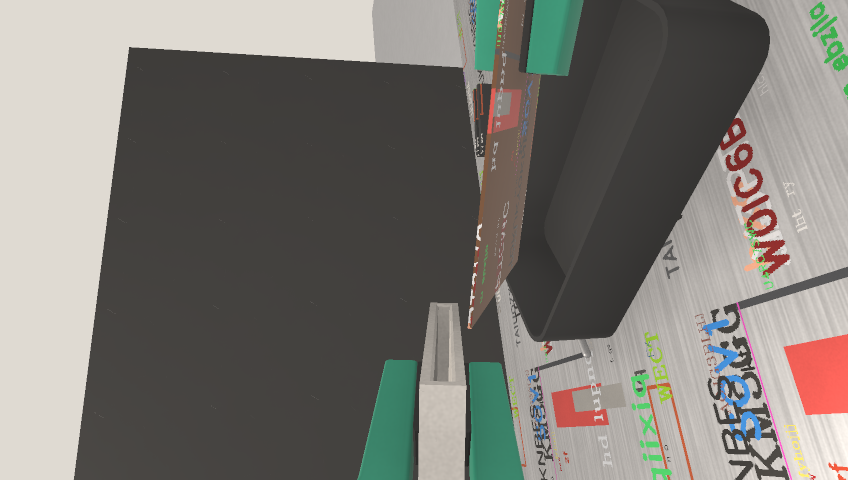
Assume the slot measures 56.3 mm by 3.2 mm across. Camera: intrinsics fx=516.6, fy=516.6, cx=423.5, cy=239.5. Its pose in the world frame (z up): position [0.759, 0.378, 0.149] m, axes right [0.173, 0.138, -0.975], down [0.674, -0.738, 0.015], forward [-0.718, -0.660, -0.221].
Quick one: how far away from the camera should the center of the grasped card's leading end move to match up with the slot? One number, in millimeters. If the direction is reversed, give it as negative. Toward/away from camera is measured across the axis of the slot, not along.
-29.2
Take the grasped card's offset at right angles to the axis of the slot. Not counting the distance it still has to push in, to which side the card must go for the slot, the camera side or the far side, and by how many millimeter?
To the camera side, 29.2 mm.
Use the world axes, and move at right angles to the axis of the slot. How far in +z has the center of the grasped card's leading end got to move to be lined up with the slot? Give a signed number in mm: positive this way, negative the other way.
21.4
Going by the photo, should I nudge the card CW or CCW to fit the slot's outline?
Nudge it 18.2° CCW.
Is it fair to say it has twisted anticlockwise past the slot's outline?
No
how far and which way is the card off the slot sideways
12.8 mm right
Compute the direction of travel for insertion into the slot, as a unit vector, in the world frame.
[0.59, -0.80, 0.00]
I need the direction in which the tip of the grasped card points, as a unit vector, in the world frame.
[0.42, -0.91, 0.01]
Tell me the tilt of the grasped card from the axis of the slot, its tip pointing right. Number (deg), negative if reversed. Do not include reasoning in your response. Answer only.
-4.1
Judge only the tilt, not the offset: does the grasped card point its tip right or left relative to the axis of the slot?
Left
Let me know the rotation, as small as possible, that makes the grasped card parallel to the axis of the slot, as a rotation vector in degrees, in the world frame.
[0, 0, 12]
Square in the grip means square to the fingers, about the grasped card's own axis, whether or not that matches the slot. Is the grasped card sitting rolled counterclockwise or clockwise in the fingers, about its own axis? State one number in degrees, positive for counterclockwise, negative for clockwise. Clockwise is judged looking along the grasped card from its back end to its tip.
7.7
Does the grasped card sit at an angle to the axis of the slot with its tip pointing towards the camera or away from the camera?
Away
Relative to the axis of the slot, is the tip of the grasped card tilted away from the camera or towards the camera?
Away
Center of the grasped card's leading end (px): (496,289)
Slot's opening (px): (443,333)
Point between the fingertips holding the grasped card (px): (521,72)
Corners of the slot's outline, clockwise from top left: (438,304), (449,304), (452,380), (433,379)
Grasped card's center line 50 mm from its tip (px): (518,102)
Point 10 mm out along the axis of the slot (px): (444,289)
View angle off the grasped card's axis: 68.2 deg
